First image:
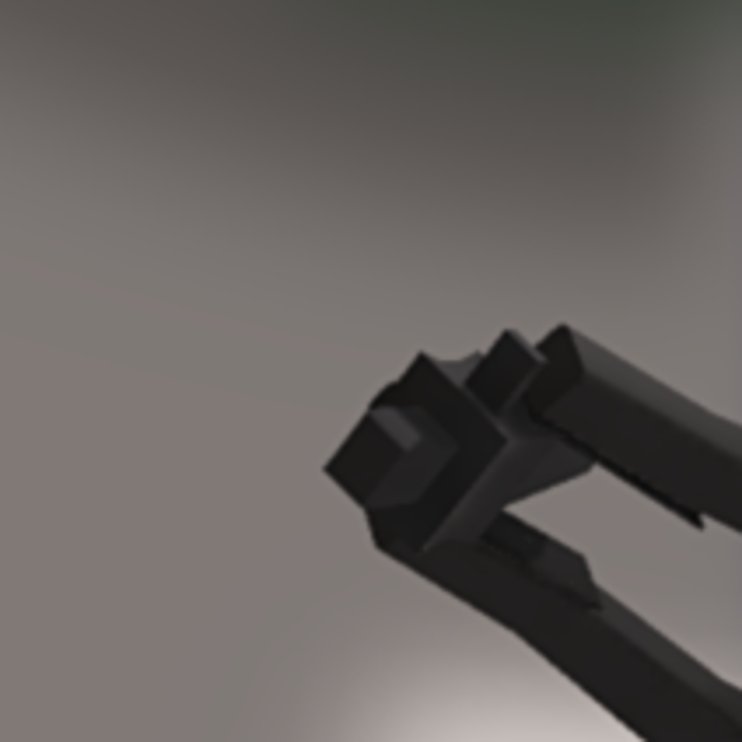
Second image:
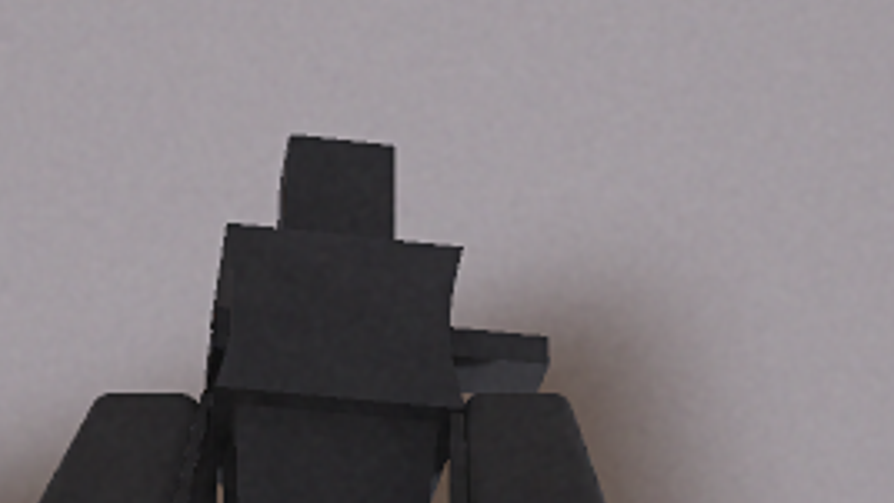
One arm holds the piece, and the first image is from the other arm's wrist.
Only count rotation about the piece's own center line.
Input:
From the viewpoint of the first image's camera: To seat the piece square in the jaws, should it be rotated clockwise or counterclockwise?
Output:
Clockwise
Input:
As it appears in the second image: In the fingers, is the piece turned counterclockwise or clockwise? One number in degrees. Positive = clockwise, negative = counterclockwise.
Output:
10
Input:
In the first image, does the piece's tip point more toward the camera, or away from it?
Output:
Toward
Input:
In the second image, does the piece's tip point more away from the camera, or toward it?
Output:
Away
